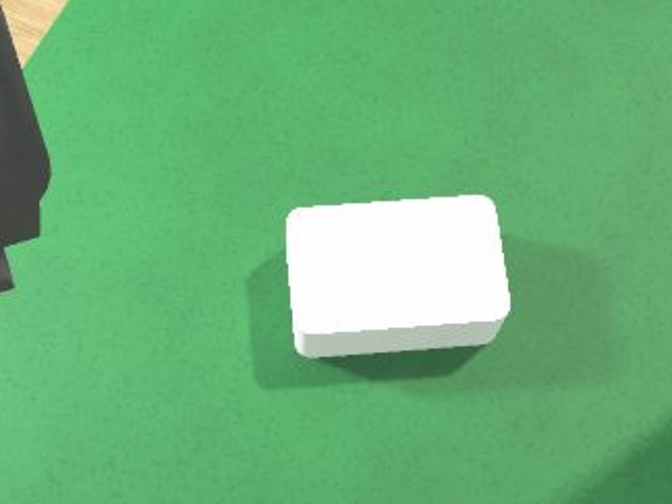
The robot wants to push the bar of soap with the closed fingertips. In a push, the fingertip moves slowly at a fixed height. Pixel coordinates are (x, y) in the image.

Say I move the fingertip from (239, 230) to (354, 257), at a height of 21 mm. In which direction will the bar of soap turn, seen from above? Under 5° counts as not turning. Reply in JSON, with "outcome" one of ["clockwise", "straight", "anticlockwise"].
{"outcome": "straight"}
